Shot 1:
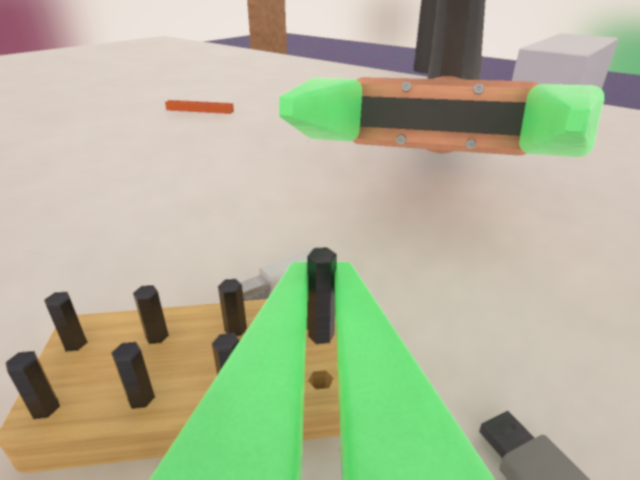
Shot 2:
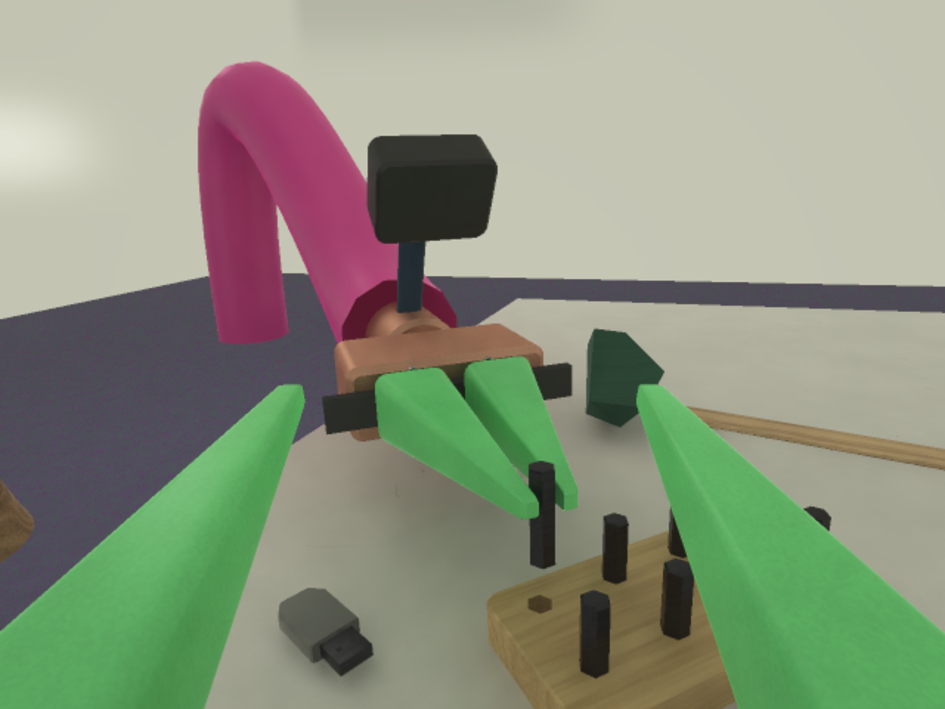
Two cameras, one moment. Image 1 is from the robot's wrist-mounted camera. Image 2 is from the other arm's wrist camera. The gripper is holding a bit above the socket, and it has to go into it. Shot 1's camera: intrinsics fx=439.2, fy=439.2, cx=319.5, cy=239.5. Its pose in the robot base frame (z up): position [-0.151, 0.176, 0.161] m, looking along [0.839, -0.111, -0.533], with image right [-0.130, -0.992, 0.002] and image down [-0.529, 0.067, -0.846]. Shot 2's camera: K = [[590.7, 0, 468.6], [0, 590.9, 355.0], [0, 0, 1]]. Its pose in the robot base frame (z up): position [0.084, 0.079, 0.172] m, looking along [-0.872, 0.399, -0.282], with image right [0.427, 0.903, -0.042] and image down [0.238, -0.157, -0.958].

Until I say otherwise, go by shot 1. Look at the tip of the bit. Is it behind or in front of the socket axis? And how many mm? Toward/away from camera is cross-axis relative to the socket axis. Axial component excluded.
Behind, 3 mm
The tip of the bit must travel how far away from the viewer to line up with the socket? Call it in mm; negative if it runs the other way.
-3
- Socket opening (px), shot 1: [320, 379]
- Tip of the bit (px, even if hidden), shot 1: [321, 336]
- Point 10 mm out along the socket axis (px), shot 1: [320, 358]
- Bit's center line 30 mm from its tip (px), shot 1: [322, 260]
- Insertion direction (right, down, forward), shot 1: [0.00, 0.85, 0.53]
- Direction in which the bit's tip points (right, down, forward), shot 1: [-0.01, 0.85, 0.53]
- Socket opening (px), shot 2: [539, 604]
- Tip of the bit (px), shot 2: [542, 561]
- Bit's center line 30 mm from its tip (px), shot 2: [541, 473]
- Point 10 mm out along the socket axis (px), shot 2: [539, 577]
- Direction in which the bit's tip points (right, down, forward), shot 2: [0.05, 0.96, 0.28]
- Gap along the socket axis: 17 mm
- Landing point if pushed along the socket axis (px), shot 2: [543, 609]
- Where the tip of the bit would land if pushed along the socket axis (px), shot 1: [321, 373]
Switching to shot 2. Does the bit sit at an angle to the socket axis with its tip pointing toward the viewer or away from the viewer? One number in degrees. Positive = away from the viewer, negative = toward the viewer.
0.1
